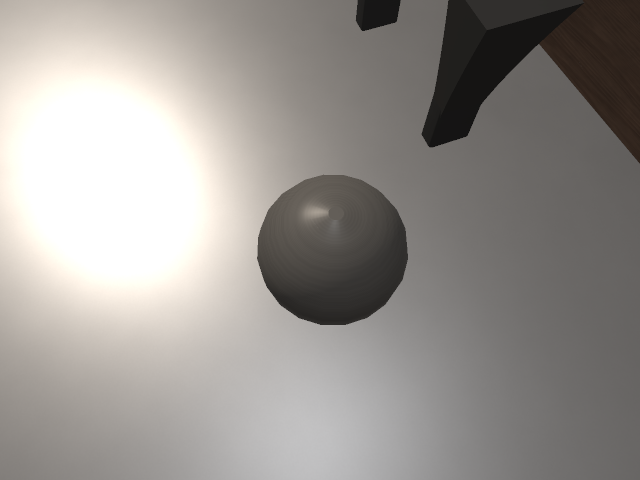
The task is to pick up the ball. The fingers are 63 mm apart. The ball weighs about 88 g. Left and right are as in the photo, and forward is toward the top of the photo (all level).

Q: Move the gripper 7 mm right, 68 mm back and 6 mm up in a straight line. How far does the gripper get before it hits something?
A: All the way
